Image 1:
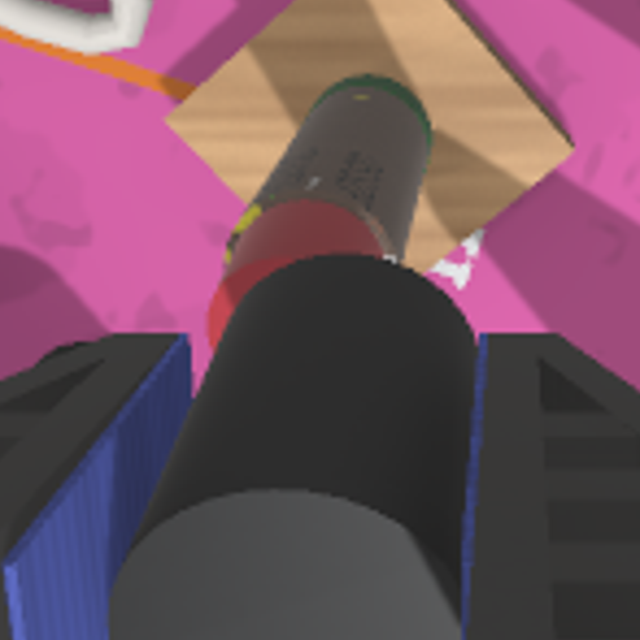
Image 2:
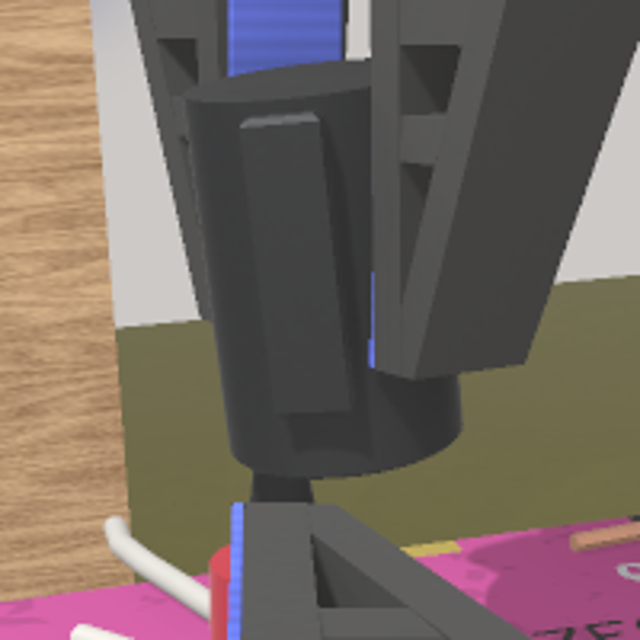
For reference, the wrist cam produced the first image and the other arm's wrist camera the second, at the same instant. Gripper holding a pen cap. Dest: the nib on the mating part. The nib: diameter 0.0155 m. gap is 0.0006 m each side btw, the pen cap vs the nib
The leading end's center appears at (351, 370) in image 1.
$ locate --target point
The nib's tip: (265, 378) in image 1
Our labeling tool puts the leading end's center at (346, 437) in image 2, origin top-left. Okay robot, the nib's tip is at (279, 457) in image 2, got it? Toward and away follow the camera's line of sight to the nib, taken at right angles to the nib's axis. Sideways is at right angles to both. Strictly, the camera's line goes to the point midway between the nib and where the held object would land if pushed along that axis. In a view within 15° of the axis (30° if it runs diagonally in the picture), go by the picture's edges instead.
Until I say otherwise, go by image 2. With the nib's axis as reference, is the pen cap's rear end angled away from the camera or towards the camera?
Towards
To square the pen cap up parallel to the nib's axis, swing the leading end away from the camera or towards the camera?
Towards
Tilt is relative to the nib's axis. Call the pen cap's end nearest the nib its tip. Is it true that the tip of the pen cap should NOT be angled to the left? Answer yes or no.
no
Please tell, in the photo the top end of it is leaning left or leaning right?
left
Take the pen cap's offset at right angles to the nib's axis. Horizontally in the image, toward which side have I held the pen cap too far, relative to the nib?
The right.
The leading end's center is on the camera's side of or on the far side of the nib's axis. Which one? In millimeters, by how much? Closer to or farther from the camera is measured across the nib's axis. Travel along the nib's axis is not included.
5.0 mm to the camera's side
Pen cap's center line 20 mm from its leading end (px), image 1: (317, 521)
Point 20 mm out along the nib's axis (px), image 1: (211, 503)
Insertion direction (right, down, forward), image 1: [0.00, -0.36, 0.93]
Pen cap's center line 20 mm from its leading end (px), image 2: (321, 213)
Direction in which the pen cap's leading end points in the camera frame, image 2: [0.12, 0.93, 0.34]
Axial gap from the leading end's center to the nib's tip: 3.1 mm
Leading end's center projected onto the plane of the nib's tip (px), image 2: (347, 470)
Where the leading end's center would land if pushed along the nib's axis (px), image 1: (356, 354)
